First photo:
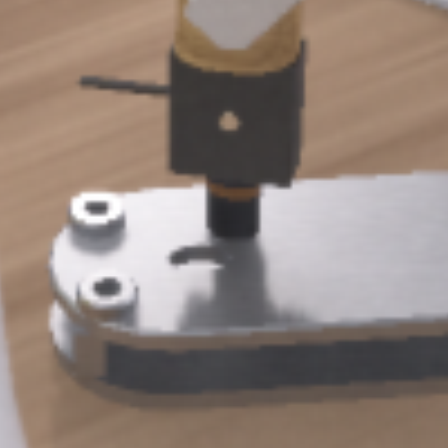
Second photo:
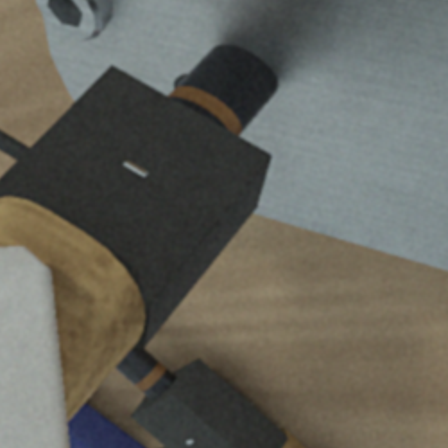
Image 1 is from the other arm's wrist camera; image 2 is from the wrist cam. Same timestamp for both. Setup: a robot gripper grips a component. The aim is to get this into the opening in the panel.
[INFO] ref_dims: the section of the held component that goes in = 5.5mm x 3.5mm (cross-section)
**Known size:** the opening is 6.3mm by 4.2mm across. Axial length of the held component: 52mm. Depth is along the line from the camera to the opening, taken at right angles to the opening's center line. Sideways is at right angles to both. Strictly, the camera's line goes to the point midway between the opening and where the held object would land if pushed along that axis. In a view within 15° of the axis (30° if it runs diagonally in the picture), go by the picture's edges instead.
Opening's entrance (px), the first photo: (198, 257)
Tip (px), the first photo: (232, 231)
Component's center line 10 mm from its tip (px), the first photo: (235, 147)
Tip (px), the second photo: (245, 68)
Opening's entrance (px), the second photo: (209, 97)
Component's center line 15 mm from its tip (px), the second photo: (122, 206)
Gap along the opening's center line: 0 mm
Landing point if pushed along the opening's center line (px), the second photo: (247, 66)
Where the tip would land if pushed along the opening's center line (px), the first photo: (232, 232)

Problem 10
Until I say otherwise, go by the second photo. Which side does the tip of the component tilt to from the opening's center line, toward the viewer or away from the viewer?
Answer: Away

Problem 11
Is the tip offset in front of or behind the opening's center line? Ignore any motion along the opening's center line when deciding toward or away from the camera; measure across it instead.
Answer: In front

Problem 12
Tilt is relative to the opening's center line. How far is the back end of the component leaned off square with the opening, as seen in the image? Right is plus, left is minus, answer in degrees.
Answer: -2°

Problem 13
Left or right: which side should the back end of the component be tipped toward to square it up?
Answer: Right

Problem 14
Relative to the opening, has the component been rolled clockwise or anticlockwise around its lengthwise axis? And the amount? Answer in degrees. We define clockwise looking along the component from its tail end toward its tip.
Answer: Clockwise, 20 deg

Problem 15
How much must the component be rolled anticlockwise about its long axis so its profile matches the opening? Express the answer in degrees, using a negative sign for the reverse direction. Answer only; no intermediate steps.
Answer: 20

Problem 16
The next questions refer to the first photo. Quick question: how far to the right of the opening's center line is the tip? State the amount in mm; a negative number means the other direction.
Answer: 3

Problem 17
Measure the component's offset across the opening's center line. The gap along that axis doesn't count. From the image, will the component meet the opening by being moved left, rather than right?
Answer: Yes

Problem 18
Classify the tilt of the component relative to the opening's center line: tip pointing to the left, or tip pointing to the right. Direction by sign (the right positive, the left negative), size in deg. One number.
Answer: 0
